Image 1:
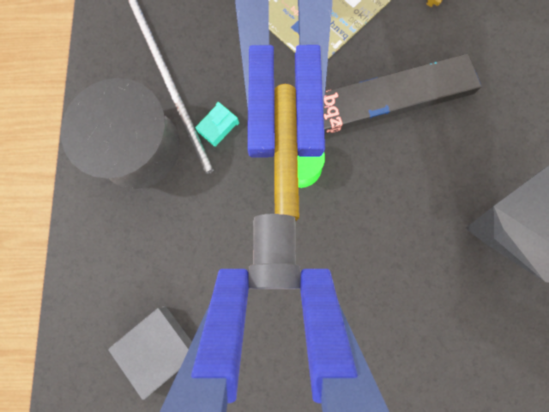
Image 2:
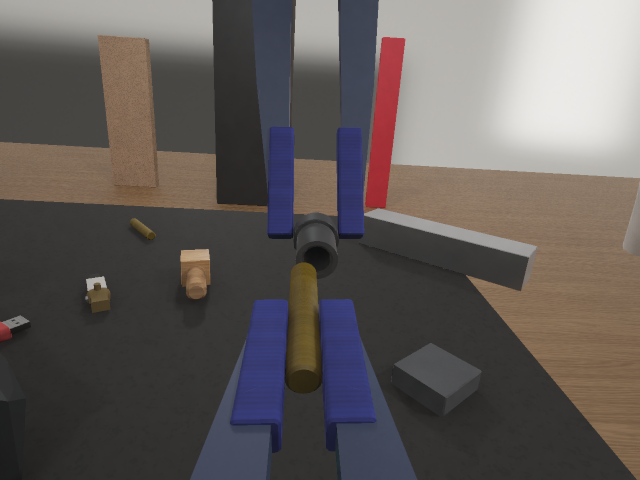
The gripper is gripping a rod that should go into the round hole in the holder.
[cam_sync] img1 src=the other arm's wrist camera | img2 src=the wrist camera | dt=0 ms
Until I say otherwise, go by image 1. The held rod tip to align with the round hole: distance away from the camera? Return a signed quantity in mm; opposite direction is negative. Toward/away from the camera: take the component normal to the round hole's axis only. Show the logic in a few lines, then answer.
Image 1: tip at (287, 220), round hole at (274, 218)
Image 2: tip at (303, 272), round hole at (316, 260)
Let g be the gap along the axis, d the offset away from image 1's camera, and s the offset to the right in image 1
s ≈ 4.5 mm
In image 1 it looks -0.8 mm out along the axis: 0.98 g - 0.21 d = -0.8
In image 2 it looks 4.1 mm out along the axis: 0.45 g + 0.89 d - 0.07 s = 4.1
Solving: g = 0.2 mm, d = 4.8 mm
Answer: -4.8
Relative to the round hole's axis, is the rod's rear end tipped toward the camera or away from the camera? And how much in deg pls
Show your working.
Tip at (287, 220)
50 mm back along its center line: (285, 96)
If it were straight, that would be at (286, 97)
The difference has a component of 0.3 px toward the camera
At about 1.35 px/mm, that's 0.3 / 1.35 = 0.2 mm
Its rear end leans asin(0.2 / 50) = 0° that way
Answer: 0 degrees
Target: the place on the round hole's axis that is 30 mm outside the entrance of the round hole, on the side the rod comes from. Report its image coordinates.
(274, 139)
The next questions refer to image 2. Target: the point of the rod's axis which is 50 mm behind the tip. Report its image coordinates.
(303, 371)
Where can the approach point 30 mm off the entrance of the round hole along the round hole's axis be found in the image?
(319, 308)
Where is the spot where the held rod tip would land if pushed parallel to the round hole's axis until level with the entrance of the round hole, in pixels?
(303, 272)
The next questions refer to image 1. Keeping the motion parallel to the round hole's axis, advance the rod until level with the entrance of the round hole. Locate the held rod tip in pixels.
(287, 221)
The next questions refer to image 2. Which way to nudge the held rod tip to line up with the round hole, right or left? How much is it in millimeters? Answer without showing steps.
Right, 4.7 mm
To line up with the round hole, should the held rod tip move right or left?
Right
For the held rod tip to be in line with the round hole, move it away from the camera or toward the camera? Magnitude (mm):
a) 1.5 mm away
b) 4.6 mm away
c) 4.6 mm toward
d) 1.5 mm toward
c
